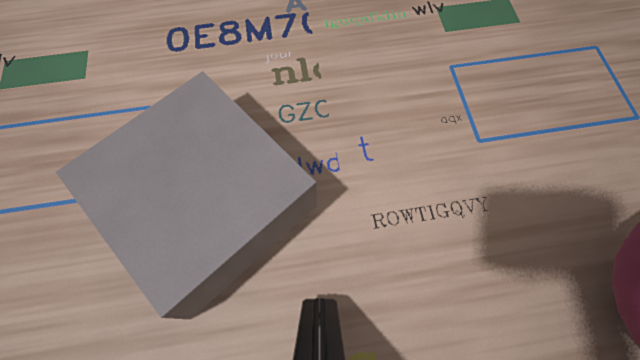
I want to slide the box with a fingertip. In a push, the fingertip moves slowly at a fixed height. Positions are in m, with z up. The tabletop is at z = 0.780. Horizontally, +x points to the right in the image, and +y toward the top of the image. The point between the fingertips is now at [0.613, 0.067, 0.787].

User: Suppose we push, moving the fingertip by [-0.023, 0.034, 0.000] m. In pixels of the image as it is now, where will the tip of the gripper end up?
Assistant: [263, 215]

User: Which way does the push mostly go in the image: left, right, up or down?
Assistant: up

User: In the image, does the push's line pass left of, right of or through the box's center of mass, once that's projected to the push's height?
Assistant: Right of it

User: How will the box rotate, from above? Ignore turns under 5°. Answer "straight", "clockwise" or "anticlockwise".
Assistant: anticlockwise

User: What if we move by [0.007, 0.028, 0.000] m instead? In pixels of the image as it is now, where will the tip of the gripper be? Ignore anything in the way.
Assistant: [337, 230]
